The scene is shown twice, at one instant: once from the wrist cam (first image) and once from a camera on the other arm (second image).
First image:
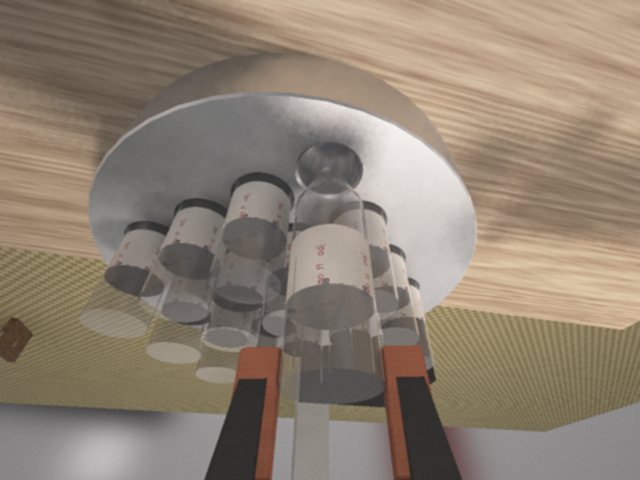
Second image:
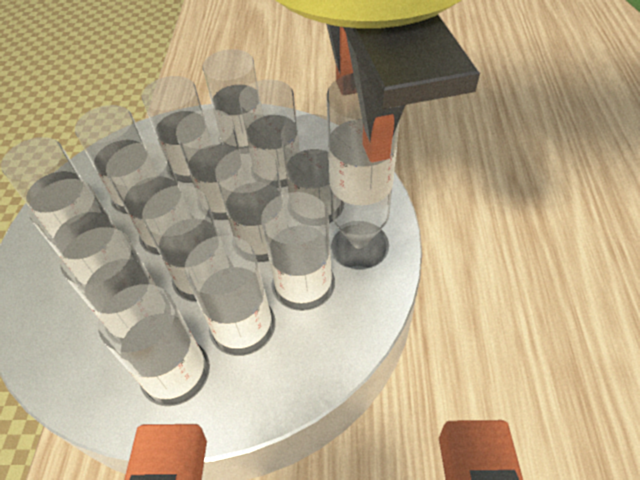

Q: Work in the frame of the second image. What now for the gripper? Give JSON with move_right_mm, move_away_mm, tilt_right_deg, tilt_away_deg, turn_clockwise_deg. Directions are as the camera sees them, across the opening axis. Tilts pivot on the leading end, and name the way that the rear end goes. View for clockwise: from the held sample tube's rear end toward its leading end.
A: {"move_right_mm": -0.2, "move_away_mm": -0.1, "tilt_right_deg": 0, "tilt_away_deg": 0, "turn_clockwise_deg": 0}
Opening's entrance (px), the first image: (329, 172)
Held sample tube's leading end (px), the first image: (329, 173)
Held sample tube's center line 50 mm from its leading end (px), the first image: (330, 268)
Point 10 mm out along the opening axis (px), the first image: (329, 187)
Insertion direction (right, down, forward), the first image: [-0.01, -0.73, 0.68]
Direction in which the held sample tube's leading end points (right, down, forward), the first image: [-0.01, -0.73, 0.68]
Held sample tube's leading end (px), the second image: (359, 243)
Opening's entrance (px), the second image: (358, 244)
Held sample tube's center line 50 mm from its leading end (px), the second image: (361, 169)
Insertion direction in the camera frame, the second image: [0.04, 0.59, 0.81]
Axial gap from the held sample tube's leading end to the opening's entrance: 1 mm
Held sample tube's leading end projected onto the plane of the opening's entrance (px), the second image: (359, 244)
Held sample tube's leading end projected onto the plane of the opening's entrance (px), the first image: (329, 171)
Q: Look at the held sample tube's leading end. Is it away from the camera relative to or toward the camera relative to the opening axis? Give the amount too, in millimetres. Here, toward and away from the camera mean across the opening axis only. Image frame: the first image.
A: 0 mm
